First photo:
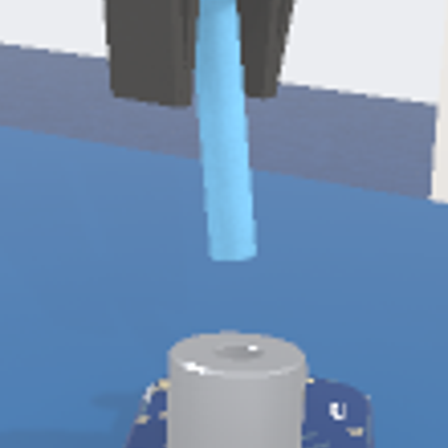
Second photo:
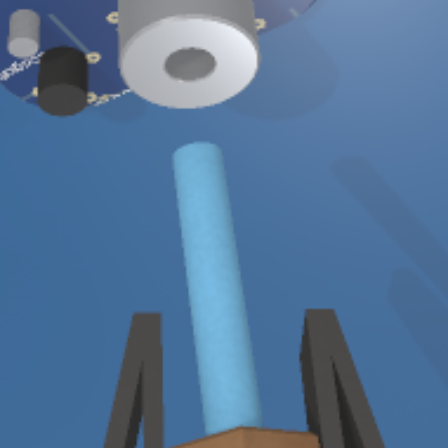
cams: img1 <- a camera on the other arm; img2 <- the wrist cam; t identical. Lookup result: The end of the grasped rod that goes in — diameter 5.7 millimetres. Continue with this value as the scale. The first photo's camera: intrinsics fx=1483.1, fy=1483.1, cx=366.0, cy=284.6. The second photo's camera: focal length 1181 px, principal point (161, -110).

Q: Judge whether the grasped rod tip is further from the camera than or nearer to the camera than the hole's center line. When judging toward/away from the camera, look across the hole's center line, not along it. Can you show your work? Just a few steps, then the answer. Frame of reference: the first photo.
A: The first photo: tip at (233, 255), hole at (238, 351)
The second photo: tip at (197, 155), hole at (190, 65)
Let g be the gap along the axis, d the offset away from the first photo's camera, and s the offset to the right in the first photo
s ≈ -1.1 mm
In the first photo it looks 11.9 mm out along the axis: 0.95 g + 0.3 d = 11.9
In the second photo it looks 0.0 mm across the axis (right is positive): -0.86 d - 0.51 s = 0.0
Solving: g = 12.3 mm, d = 0.7 mm
=> Further

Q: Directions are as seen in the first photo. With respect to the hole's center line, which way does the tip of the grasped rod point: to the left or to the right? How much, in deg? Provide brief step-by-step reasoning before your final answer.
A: Tip at (233, 255)
20 mm back along its center line: (220, 95)
If it were straight, that would be at (241, 95)
The difference has a component of 21.0 px to the left
At about 8.3 px/mm, that's 21.0 / 8.3 = 2.5 mm
Its rear end leans asin(2.5 / 20) = 7° that way, so its tip points to the right
=> 7 deg right
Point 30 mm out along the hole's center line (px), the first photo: (249, 115)
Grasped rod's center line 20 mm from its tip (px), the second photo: (220, 326)
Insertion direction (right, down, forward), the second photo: [-0.04, -0.65, 0.76]
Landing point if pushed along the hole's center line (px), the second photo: (190, 72)
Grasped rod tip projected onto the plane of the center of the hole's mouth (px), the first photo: (229, 349)

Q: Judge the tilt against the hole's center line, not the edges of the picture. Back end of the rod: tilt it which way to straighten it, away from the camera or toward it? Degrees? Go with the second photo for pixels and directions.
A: Toward the camera, 7°
